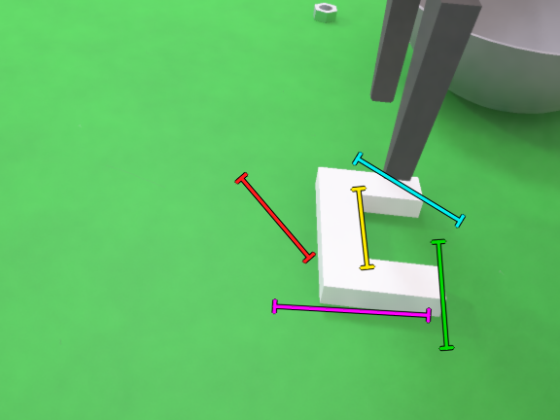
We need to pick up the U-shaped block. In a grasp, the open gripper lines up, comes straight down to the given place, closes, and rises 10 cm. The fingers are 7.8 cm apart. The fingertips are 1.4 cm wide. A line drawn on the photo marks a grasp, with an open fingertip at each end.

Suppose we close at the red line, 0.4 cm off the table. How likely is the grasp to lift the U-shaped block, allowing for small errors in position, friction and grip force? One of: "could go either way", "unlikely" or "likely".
unlikely
